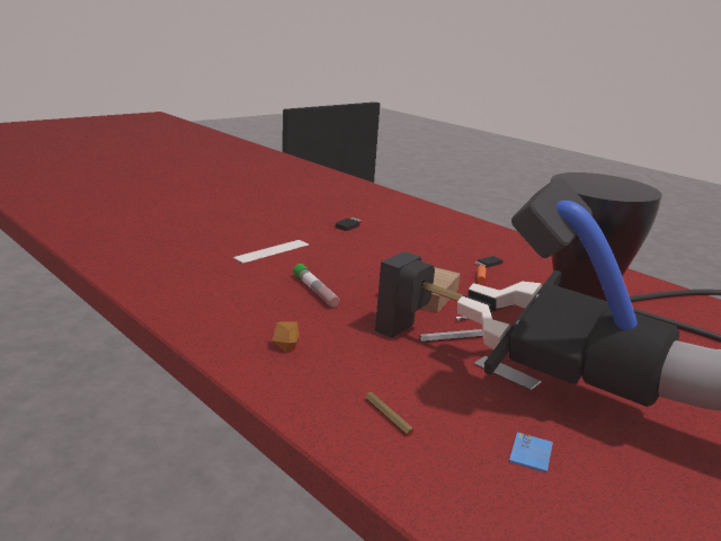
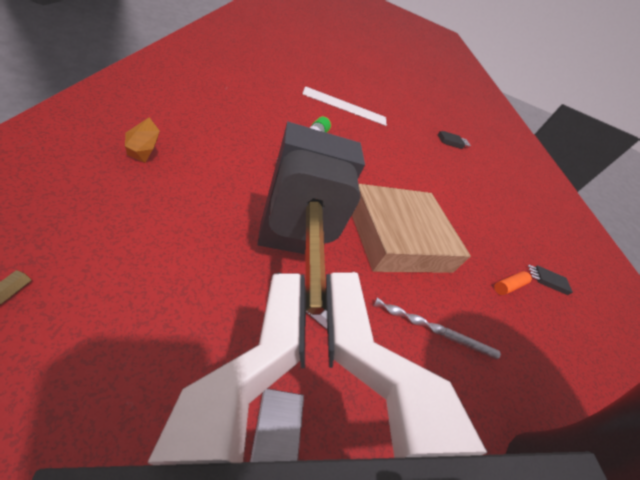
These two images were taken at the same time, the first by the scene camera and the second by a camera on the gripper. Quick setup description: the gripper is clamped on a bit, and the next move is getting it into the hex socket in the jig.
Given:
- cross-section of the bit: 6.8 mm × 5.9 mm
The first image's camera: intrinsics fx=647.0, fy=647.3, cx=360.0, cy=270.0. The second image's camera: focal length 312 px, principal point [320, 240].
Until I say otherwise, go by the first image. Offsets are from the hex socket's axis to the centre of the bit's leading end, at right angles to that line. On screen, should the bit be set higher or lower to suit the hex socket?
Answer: higher

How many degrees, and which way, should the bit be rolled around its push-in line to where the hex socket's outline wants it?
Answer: 18° clockwise.

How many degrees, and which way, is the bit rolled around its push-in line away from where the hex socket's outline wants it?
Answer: 18° counterclockwise.
